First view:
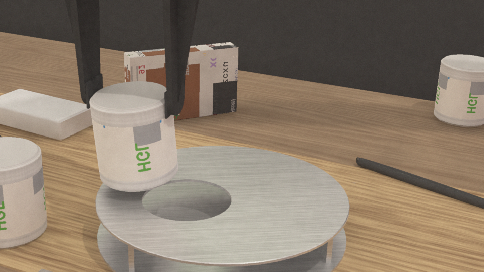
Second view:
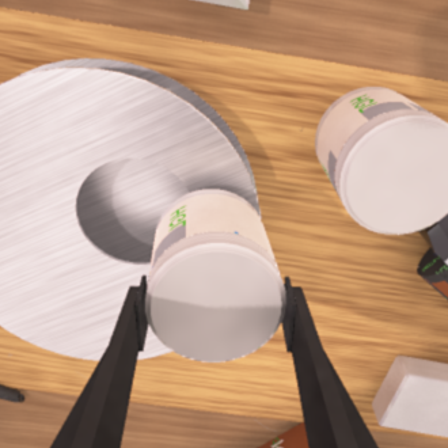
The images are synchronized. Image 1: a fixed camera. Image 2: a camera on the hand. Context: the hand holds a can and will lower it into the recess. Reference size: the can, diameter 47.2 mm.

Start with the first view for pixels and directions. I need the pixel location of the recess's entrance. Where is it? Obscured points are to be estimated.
[187, 199]
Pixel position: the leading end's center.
[139, 174]
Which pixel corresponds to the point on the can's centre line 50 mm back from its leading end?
[130, 98]
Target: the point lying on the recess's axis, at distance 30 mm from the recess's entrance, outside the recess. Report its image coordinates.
[187, 152]
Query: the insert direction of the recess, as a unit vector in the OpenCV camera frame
[-0.03, 0.92, 0.38]
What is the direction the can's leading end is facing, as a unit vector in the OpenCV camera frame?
[0.04, 0.91, 0.42]
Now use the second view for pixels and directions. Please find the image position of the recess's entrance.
[135, 214]
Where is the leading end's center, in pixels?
[210, 238]
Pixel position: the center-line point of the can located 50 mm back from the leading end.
[216, 305]
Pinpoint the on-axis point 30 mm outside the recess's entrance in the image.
[122, 250]
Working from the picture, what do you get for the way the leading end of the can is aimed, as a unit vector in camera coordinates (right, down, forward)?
[-0.05, -0.37, 0.93]
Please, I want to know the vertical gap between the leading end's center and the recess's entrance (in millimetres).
7 mm
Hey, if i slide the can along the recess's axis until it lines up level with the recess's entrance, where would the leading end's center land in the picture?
[210, 229]
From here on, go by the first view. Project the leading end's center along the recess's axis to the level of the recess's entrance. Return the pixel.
[139, 185]
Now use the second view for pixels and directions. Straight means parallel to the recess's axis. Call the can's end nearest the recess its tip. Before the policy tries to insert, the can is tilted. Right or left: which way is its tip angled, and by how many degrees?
Left, 3 degrees
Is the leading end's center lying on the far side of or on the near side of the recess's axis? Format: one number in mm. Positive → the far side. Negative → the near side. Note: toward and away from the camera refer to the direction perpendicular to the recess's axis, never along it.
1
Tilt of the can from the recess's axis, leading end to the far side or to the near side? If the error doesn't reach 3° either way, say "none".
far side
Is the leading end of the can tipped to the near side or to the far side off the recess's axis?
far side
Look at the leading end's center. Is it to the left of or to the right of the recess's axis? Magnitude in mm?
right, 34 mm
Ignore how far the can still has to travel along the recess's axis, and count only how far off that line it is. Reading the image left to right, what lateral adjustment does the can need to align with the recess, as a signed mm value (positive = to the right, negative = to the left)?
-34 mm
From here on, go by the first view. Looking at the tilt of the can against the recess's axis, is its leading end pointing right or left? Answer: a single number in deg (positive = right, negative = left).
4
